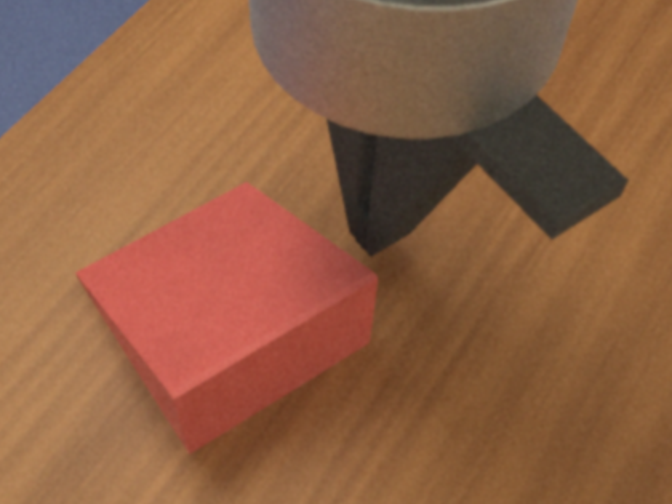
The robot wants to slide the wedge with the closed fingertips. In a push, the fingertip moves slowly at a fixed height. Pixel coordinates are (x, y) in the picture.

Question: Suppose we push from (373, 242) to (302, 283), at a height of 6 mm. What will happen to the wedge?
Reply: It slides along with almost no turn.
